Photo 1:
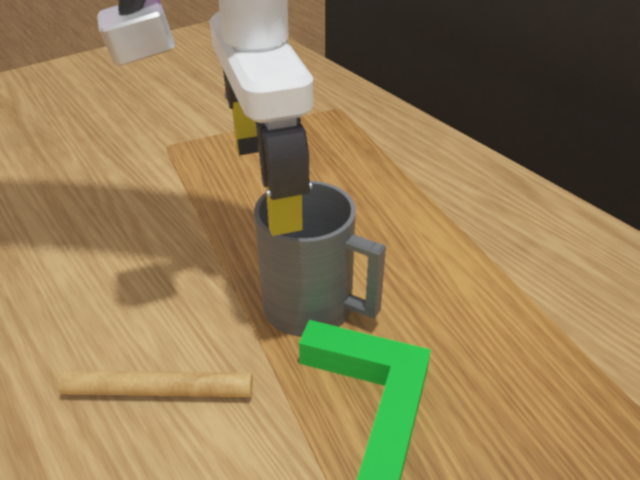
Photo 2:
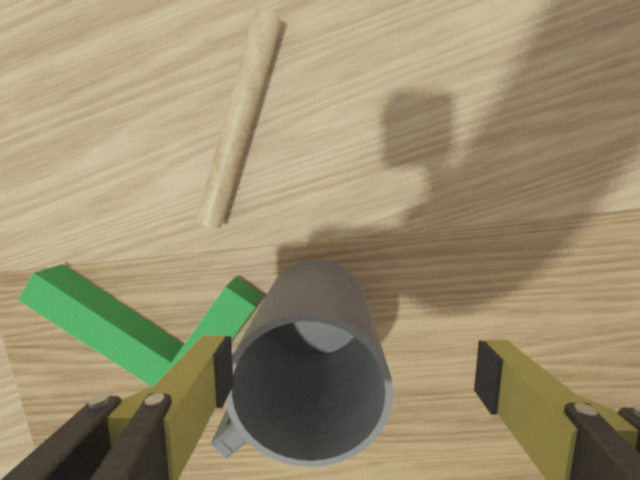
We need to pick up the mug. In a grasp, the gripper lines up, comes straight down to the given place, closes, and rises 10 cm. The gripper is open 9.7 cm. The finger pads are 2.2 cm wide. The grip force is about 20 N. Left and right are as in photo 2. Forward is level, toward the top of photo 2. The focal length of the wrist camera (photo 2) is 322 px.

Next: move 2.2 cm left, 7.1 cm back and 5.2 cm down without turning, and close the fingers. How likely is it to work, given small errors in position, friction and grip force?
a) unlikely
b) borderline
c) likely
b

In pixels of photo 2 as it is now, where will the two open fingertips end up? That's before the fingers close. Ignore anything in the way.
(228, 421) and (389, 425)

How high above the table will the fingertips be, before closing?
6.4 cm

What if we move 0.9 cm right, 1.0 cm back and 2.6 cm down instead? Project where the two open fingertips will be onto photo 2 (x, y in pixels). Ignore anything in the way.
(268, 350) and (469, 354)

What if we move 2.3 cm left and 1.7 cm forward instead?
(173, 321) and (418, 325)

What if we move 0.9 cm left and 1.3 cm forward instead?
(209, 330) and (455, 334)

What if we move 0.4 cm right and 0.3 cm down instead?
(244, 357) and (482, 361)
